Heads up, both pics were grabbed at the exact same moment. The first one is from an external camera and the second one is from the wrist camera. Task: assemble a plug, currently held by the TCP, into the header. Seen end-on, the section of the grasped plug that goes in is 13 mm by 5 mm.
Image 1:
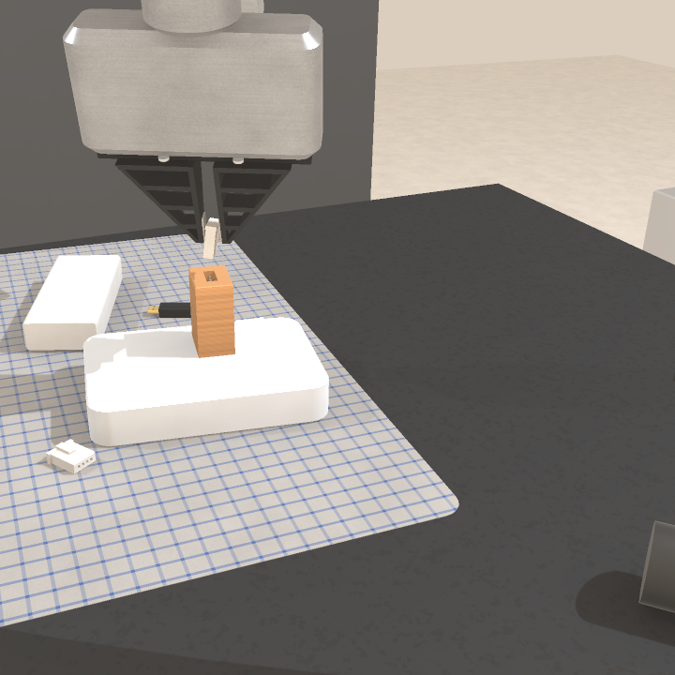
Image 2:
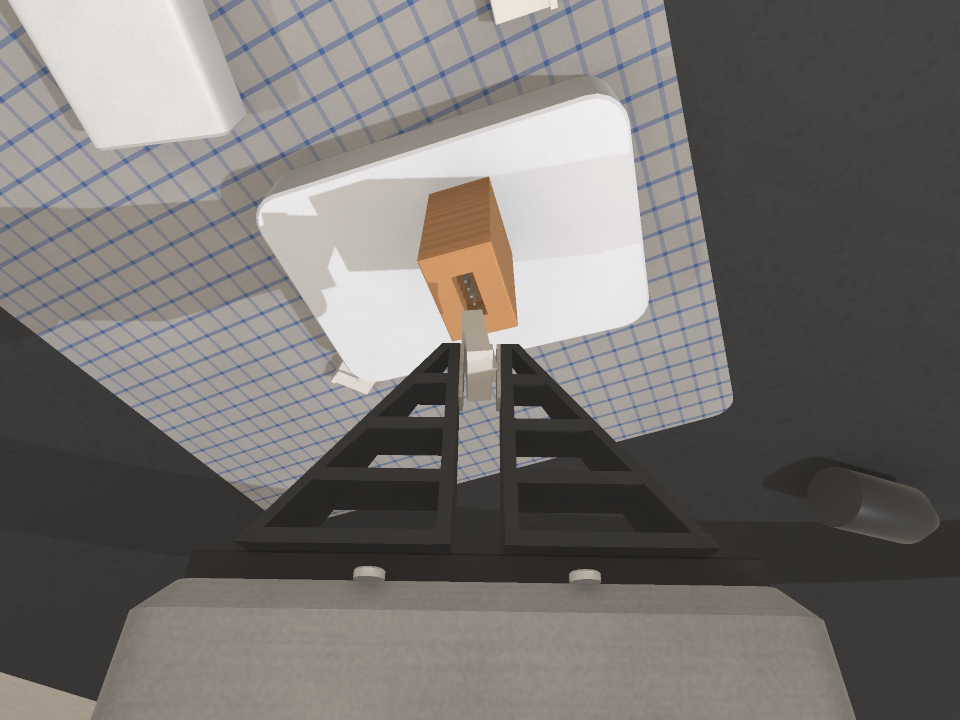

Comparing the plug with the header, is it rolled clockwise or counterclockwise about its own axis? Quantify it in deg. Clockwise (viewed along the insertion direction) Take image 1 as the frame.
clockwise, 18°

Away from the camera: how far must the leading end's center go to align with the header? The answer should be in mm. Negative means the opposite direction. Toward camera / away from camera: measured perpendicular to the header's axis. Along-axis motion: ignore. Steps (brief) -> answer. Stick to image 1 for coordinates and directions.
Image 1: leading end at (210, 254), header at (210, 276)
Image 2: leading end at (471, 331), header at (470, 296)
Let g be the gap along the axis, d the offset away from image 1's camera, and s the offset to the right in image 1
s ≈ 0.3 mm
In image 1 it looks 10.6 mm out along the axis: 0.92 g + 0.38 d = 10.6
In image 2 it looks 8.6 mm out along the axis: 0.57 g - 0.8 d - 0.17 s = 8.6
Solving: g = 12.4 mm, d = -2.0 mm
=> 2.0

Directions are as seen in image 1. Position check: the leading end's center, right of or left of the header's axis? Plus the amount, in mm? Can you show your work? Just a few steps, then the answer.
Leading end at (210, 254), header at (210, 276)
Gap along the axis ≈ 12.3 mm
Pushed straight in, it lands at (210, 277)
Its miss has a component of 0.5 px right
Scale that way ≈ 1.98 px/mm
Offset = 0.5 / 1.98 = 0.3 mm
=> right, 0.3 mm

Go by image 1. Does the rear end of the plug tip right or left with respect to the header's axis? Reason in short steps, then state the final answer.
Leading end at (210, 254)
10 mm back along its center line: (211, 236)
If it were straight, that would be at (209, 236)
The difference has a component of 2.6 px right
At about 2.02 px/mm, that's 2.6 / 2.02 = 1.3 mm
Its rear end leans asin(1.3 / 10) = 7° that way, so its leading end points left
=> right

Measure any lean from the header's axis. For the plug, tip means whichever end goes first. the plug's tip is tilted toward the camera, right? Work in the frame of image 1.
yes
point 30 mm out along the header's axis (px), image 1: (208, 220)
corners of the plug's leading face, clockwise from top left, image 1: (207, 250), (217, 251), (212, 259), (202, 258)
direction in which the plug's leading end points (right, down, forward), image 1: [-0.15, 0.91, 0.40]
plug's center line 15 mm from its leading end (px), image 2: (478, 370)
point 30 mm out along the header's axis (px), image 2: (467, 375)
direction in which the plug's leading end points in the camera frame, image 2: [-0.12, -0.62, 0.77]
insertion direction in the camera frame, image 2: [0.00, -0.67, 0.75]
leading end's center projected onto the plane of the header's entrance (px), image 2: (472, 302)

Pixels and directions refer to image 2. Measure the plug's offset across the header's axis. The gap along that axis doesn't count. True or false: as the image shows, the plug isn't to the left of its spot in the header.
True

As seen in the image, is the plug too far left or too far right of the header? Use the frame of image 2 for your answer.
Too far right
